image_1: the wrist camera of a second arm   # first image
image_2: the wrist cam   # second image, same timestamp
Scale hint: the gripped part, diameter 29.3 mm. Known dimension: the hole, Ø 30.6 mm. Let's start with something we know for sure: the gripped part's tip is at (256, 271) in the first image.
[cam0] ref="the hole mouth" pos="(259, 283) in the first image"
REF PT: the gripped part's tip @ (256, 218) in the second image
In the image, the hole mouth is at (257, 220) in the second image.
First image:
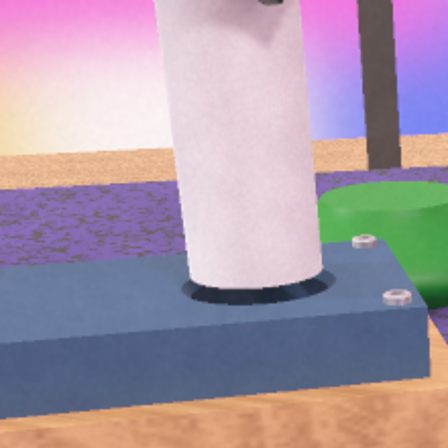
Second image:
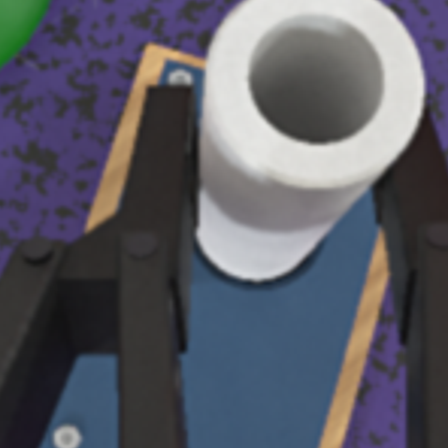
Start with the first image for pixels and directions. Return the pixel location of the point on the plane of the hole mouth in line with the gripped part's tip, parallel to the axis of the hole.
(258, 283)
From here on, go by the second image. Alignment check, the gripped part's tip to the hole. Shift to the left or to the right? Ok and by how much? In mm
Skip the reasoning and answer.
right, 0.6 mm
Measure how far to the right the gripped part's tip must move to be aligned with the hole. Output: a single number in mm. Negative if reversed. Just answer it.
0.6
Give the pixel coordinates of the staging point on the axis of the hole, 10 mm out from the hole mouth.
(261, 213)
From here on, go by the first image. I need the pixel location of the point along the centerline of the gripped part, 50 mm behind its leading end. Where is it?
(231, 32)
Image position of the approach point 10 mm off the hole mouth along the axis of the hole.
(254, 239)
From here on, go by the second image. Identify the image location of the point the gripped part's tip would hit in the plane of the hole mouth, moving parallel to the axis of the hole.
(255, 220)
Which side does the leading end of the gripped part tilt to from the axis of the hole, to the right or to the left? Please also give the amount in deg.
0°
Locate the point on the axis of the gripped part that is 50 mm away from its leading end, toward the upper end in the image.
(275, 173)
